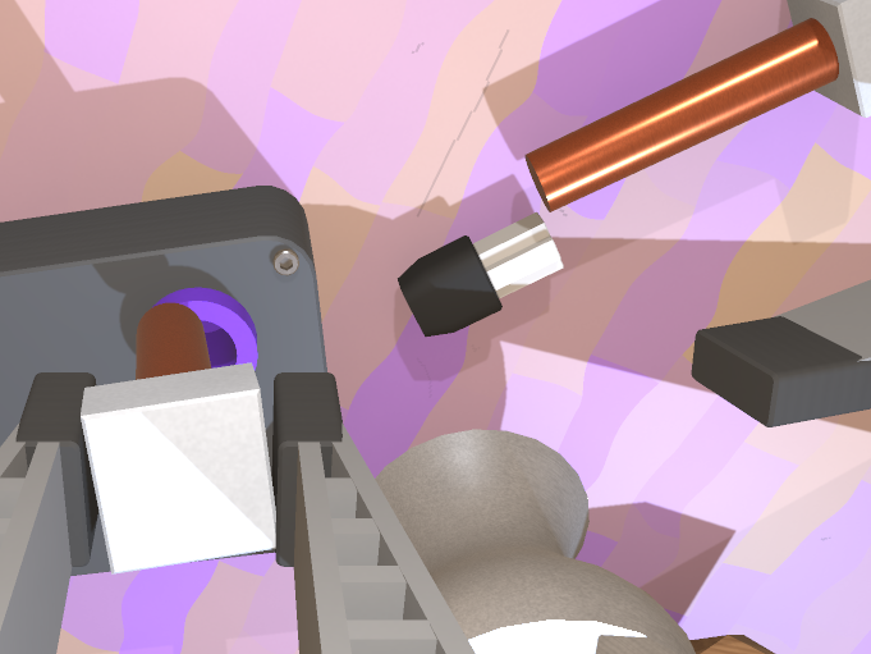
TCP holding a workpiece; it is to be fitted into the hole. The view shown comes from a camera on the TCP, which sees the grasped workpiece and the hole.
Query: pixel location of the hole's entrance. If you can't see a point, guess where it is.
(197, 355)
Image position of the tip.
(170, 335)
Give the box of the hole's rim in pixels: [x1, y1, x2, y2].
[158, 320, 236, 389]
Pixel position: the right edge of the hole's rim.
(236, 359)
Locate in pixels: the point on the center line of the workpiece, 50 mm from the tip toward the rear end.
(179, 432)
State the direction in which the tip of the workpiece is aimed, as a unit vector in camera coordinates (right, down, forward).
[-0.08, -0.36, 0.93]
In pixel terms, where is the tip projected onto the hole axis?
(196, 368)
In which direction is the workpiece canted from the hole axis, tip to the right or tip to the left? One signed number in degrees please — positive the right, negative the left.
-4
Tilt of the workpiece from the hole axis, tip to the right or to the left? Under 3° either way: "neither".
left
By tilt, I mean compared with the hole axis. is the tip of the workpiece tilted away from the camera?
yes
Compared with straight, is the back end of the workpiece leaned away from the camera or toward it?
Toward the camera
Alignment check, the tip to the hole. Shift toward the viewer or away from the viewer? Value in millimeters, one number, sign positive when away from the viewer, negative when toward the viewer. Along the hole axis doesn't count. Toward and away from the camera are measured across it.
6.5
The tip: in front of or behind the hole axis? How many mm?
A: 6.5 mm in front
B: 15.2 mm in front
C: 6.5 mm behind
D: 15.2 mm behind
A
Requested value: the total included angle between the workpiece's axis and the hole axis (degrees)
11°
